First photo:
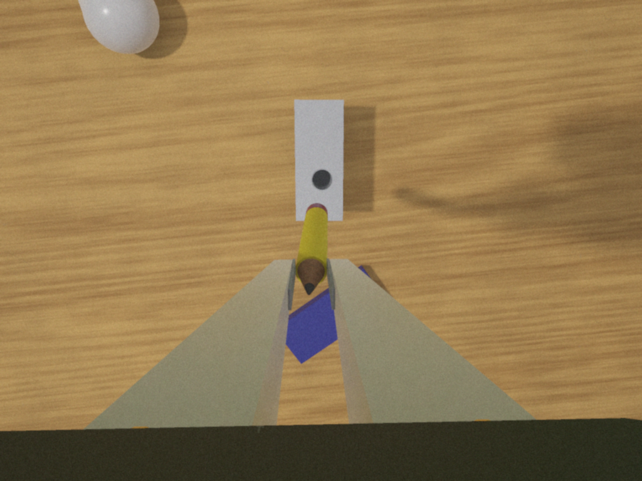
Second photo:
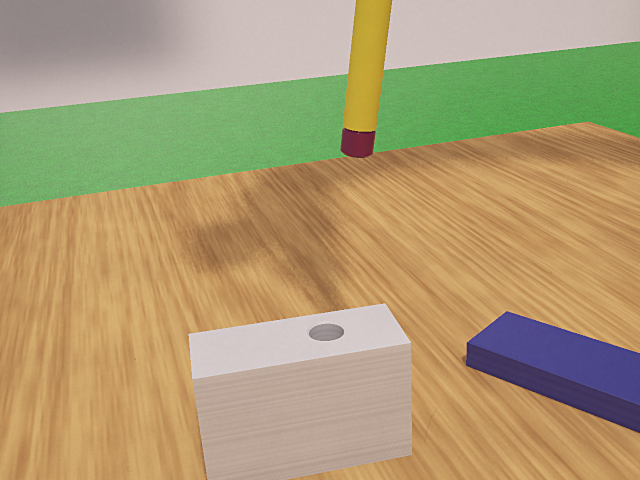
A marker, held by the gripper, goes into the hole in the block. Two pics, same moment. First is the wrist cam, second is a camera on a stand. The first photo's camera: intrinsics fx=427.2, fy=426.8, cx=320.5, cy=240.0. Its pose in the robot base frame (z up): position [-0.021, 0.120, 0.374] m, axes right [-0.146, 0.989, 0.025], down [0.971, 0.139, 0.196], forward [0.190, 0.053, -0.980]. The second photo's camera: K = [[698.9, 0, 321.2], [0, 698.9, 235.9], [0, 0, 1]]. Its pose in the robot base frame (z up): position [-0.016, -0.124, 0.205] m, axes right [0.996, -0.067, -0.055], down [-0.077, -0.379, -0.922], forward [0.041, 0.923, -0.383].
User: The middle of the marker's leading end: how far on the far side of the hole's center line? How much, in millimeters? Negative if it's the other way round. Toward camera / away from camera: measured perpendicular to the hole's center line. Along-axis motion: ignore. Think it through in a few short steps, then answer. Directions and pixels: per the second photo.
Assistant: Leading end at (356, 153), hole at (326, 330)
Gap along the axis ≈ 76.4 mm
Pushed straight in, it lands at (363, 331)
Its miss has a component of 2.4 px closer to the camera
Scale that way ≈ 1.22 px/mm
Offset = 2.4 / 1.22 = 2.0 mm
Answer: -2.0

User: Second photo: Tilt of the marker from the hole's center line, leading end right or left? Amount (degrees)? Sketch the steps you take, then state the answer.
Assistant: Leading end at (356, 153)
50 mm back along its center line: (372, 14)
If it were straight, that would be at (351, 14)
The difference has a component of 21.2 px right
At about 2.89 px/mm, that's 21.2 / 2.89 = 7.3 mm
Its tail end leans asin(7.3 / 50) = 8° that way, so its leading end points left
Answer: left, 8°

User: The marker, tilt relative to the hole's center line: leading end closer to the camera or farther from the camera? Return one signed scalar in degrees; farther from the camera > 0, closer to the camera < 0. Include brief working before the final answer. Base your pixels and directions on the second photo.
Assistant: If it were straight, the marker would be seen about 74° from end-on
It's seen about 74° from end-on
Its tail end leans 74 - 74 = 0°
Answer: 0

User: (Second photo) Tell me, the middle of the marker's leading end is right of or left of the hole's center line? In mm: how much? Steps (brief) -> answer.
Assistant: Leading end at (356, 153), hole at (326, 330)
Gap along the axis ≈ 76.4 mm
Pushed straight in, it lands at (363, 331)
Its miss has a component of 36.6 px right
Scale that way ≈ 2.4 px/mm
Offset = 36.6 / 2.4 = 15.3 mm
Answer: right, 15.3 mm
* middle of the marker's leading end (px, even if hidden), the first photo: (316, 213)
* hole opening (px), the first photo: (322, 179)
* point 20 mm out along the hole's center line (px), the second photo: (323, 288)
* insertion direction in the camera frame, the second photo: [0.06, 0.92, 0.38]
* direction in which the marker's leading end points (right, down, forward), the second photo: [-0.09, 0.91, 0.39]
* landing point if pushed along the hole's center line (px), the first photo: (315, 199)

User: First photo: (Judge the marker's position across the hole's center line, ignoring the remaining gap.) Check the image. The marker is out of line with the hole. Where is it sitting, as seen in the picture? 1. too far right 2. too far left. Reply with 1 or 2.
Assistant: 2

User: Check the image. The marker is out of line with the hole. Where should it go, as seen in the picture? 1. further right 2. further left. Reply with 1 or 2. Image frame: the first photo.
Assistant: 1
